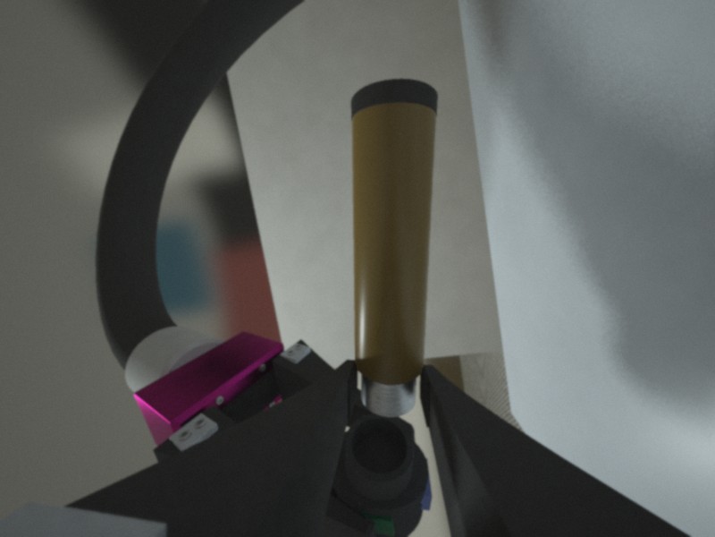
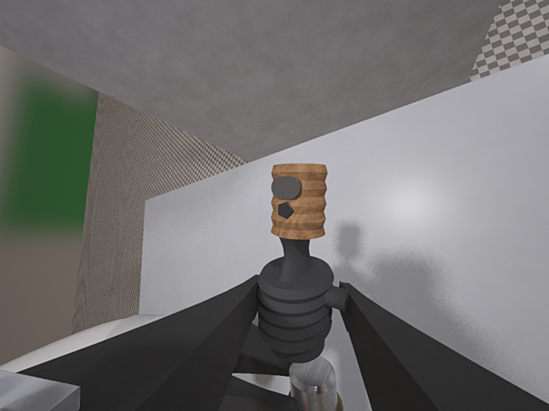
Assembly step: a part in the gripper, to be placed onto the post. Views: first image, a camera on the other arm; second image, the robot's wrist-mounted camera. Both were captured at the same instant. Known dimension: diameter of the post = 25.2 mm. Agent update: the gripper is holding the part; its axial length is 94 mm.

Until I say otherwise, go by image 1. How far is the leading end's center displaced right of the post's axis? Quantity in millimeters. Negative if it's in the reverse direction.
-3.9

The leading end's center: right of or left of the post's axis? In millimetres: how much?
left, 3.9 mm

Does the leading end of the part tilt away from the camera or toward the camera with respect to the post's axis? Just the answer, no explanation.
toward

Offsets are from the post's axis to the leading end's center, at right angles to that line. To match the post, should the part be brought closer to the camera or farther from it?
Farther

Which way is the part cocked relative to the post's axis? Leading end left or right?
right

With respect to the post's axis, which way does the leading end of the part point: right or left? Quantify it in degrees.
right, 2°
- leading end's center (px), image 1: (379, 443)
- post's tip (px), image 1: (388, 399)
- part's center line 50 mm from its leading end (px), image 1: (374, 509)
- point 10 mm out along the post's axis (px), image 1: (387, 417)
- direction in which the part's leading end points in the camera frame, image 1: [0.01, -0.94, -0.34]
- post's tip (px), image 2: (311, 368)
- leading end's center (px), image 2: (295, 337)
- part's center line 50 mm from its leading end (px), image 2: (297, 250)
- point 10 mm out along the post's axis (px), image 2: (310, 350)
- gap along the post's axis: 17.9 mm
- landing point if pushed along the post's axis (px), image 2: (297, 368)
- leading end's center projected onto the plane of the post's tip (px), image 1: (379, 409)

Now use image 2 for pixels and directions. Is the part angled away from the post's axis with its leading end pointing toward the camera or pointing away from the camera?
away

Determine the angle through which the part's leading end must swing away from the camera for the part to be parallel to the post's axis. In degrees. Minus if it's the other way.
-6
